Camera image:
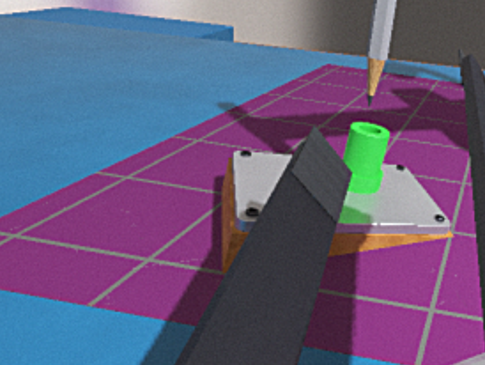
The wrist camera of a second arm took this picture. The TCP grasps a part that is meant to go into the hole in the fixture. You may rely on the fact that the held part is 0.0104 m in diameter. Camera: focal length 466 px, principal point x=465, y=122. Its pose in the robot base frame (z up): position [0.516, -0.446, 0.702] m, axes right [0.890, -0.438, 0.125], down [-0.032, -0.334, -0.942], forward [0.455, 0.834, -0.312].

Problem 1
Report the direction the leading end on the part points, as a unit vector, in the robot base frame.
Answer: [-0.09, -0.03, -0.99]

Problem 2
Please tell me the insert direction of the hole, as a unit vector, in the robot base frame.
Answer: [-0.17, 0.00, -0.98]

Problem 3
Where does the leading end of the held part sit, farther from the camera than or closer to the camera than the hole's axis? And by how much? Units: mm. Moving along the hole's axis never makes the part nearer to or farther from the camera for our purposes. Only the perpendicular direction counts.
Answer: Unclear from this view: probably between 5 mm closer and 8 mm farther. A closer look or another angle would help.

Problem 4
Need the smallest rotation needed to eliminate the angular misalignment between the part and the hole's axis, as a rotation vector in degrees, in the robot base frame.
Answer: [2, 5, 0]

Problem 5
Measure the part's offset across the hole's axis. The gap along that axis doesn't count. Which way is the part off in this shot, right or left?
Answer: It's off to the left.
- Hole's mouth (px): x=370, y=129
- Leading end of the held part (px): x=368, y=106
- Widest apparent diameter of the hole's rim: 23 px
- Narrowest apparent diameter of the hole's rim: 7 px
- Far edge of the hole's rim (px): x=371, y=126
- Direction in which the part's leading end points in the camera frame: [-0.19, 0.95, 0.24]
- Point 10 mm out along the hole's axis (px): x=375, y=110
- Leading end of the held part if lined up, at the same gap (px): x=376, y=107
